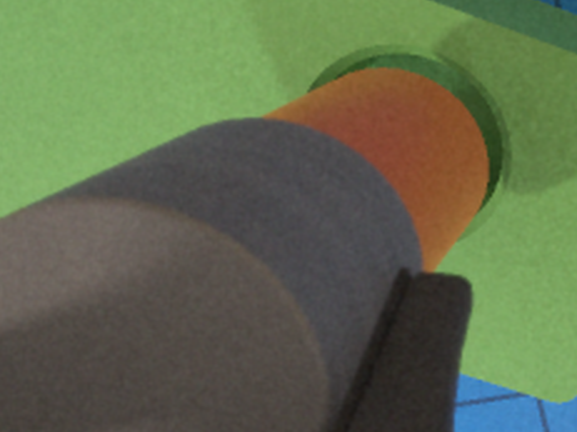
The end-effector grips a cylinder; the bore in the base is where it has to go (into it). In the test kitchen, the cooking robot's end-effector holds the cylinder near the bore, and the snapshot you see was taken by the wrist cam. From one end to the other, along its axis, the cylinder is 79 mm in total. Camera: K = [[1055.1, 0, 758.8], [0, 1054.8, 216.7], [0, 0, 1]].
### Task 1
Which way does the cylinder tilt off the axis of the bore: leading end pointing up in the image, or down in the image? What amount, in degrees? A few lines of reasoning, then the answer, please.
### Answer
Leading end at (391, 163)
50 mm back along its center line: (262, 272)
If it were straight, that would be at (262, 275)
The difference has a component of 3.2 px up in the image
At about 8.44 px/mm, that's 3.2 / 8.44 = 0.4 mm
Its tail end leans asin(0.4 / 50) = 0° that way
Answer: 0°
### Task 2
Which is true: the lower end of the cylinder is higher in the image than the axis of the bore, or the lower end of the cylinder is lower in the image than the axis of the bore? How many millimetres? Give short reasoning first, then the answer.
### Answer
Leading end at (391, 163), bore at (403, 151)
Gap along the axis ≈ 9.2 mm
Pushed straight in, it lands at (407, 149)
Its miss has a component of 1.7 px up in the image
Scale that way ≈ 5.89 px/mm
Offset = 1.7 / 5.89 = 0.3 mm
Answer: Higher, 0.3 mm
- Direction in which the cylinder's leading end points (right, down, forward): [-0.04, -0.29, 0.96]
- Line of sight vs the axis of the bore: 21°
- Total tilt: 0°
